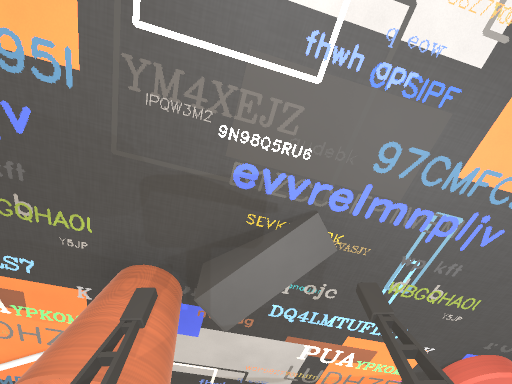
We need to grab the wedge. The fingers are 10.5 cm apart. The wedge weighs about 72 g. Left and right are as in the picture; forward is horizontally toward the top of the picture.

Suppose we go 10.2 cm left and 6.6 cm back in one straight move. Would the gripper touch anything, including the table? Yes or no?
Yes
